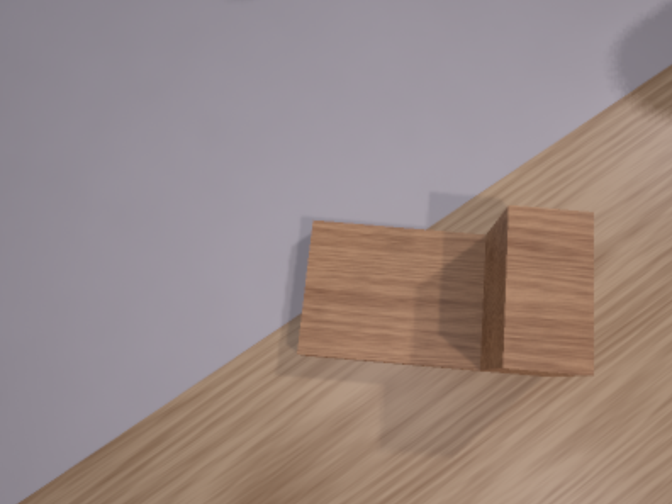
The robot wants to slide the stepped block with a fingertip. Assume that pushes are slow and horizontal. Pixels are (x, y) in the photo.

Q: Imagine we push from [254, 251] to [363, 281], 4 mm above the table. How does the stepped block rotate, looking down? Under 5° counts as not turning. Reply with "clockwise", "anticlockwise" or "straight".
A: straight
